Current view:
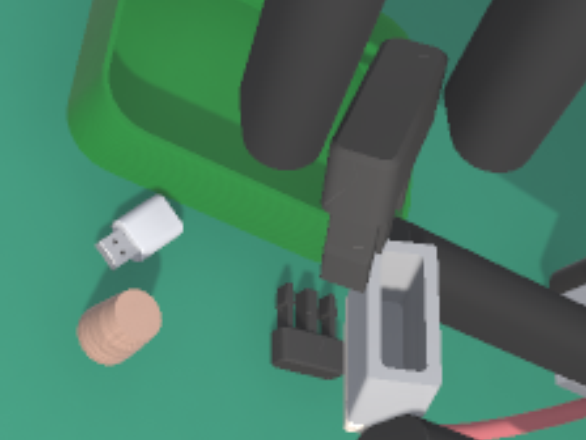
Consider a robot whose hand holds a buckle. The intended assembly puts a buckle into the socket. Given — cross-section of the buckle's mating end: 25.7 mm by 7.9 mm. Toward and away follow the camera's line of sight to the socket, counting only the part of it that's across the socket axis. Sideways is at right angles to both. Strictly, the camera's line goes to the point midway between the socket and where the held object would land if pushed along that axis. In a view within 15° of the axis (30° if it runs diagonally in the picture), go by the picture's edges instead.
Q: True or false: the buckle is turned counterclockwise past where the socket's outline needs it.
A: False

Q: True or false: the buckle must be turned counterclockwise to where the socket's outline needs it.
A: True

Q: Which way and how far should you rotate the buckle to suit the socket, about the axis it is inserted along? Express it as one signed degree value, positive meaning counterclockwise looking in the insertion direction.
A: +19°

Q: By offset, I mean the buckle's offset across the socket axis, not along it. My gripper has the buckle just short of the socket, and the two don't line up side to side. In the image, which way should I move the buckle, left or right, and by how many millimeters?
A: Right, 11.3 mm

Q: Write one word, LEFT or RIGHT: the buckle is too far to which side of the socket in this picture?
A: LEFT

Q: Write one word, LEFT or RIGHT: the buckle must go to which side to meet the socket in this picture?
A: RIGHT

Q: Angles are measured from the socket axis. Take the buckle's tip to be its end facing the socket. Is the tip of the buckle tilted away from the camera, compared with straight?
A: No

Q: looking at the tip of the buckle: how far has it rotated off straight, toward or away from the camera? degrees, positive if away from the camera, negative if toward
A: -6°

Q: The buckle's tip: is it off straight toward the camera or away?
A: Toward, by 6°.

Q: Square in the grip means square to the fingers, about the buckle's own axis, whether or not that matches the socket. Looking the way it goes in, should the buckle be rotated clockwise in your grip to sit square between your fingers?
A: No

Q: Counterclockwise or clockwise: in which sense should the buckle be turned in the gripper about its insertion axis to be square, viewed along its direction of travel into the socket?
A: Counterclockwise

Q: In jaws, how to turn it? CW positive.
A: -28°

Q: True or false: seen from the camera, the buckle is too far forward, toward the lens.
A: True

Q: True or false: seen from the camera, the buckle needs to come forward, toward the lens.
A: False

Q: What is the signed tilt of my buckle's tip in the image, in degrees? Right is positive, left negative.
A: 6°
